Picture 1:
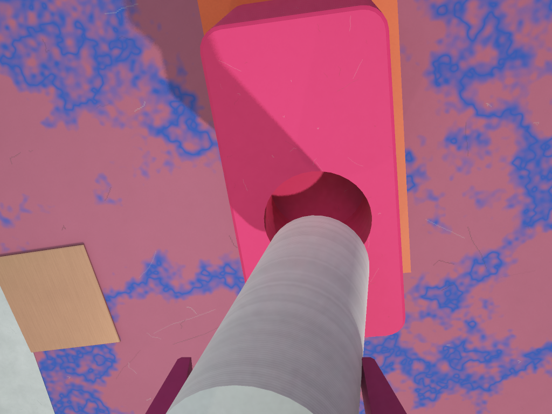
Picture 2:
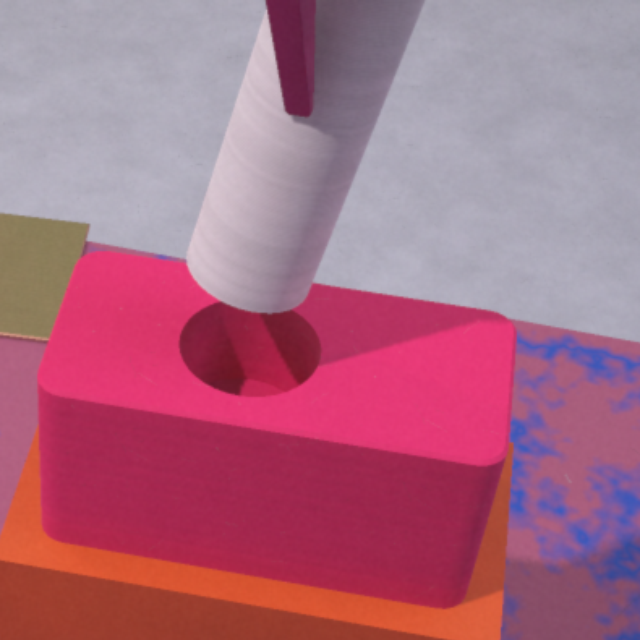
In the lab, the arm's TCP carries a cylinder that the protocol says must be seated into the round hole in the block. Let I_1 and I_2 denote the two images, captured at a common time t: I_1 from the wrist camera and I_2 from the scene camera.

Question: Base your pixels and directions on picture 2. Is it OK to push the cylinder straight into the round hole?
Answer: No. Tilt the cylinder's rear end 12 deg to the left and 4 deg nearer to the camera, pivoting on its tip. Move the cylinder 2.1 mm to the right. Then guide it straight in.
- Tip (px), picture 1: (316, 265)
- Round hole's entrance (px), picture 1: (317, 221)
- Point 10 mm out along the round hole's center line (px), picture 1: (317, 237)
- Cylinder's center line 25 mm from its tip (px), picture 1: (304, 304)
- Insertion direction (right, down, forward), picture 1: [0.06, -0.43, 0.90]
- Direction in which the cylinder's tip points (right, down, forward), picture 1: [0.18, -0.25, 0.95]
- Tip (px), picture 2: (248, 270)
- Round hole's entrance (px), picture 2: (250, 346)
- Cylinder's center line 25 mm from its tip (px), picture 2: (282, 176)
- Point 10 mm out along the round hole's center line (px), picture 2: (253, 313)
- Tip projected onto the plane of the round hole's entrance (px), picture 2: (240, 343)
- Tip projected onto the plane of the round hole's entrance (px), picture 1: (316, 227)
